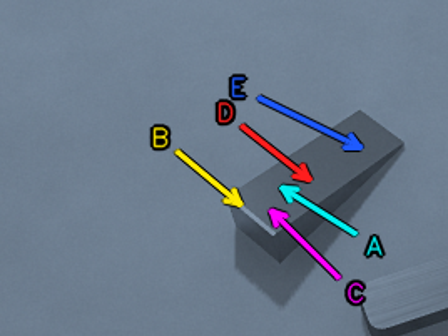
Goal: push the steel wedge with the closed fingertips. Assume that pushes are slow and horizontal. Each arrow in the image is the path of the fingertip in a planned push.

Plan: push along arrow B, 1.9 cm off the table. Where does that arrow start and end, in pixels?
From (177, 152) to (239, 203)

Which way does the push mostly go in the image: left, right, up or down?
right

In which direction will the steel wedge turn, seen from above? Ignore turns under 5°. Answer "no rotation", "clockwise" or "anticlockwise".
anticlockwise
